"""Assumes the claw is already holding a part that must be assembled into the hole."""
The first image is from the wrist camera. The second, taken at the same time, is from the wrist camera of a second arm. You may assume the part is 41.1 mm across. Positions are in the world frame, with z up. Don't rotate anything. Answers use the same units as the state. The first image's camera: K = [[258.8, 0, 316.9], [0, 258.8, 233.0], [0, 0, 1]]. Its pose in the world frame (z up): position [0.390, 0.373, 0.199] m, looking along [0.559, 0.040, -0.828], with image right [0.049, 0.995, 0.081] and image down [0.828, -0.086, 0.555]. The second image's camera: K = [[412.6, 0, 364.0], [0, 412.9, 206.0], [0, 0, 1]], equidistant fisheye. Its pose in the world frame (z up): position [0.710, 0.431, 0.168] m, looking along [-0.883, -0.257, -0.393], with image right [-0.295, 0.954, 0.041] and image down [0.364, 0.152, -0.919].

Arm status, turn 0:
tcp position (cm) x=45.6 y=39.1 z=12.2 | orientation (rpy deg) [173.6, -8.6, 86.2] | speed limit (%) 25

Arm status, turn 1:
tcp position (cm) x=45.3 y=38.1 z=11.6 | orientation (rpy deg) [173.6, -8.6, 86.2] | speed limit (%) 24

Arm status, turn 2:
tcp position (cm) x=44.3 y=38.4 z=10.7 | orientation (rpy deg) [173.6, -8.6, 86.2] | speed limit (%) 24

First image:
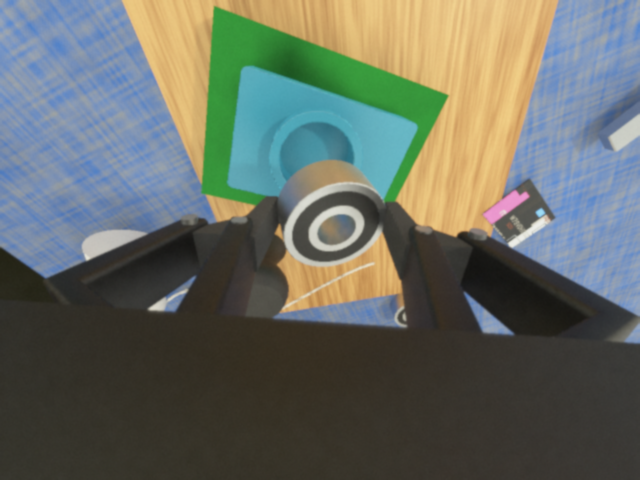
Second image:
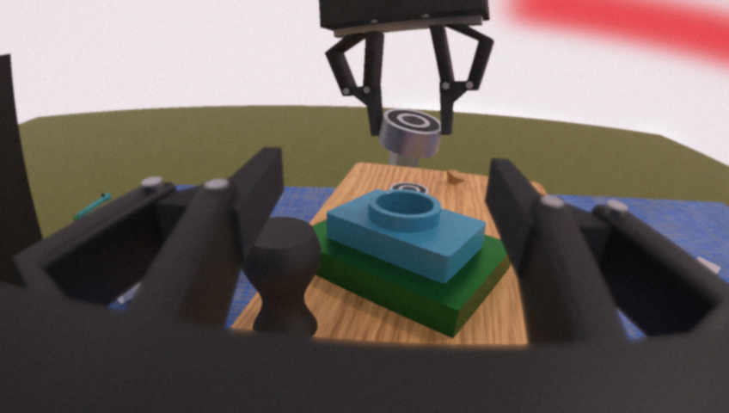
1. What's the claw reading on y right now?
38.4 cm

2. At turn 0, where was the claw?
x=45.6 y=39.1 z=12.2
